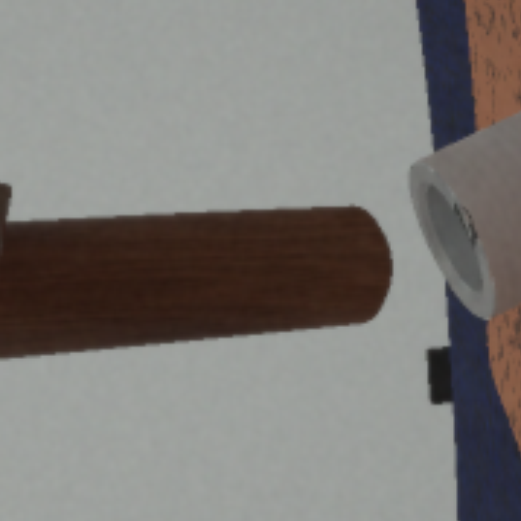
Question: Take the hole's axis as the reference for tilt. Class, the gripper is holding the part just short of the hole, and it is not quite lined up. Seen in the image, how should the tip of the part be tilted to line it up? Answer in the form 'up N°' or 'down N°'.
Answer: up 17°

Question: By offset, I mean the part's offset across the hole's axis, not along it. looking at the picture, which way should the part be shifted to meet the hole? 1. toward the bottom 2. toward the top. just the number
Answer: 1

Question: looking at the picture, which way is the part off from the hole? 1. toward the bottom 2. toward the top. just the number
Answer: 2

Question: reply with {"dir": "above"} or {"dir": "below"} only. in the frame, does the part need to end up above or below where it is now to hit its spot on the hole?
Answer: {"dir": "below"}

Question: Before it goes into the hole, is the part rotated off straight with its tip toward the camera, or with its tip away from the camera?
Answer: It's rotated with its tip away from the camera.

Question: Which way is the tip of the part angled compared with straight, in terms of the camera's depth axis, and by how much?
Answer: Away from the camera, 26°
